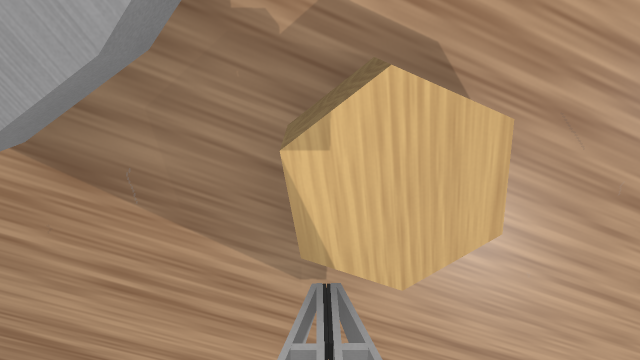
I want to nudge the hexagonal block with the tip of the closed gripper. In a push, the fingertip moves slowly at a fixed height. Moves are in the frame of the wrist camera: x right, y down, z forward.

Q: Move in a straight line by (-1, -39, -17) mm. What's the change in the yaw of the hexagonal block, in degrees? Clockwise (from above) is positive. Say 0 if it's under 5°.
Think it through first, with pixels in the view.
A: The push goes from (326, 294) to (322, 178).
In the view, it goes mostly up.
The center of mass is at (388, 176). Projected to the push's height, it's at (386, 172).
The push's line passes left of the center of mass.
Pushing up, left of the center of mass, turns it clockwise.
Answer: 25
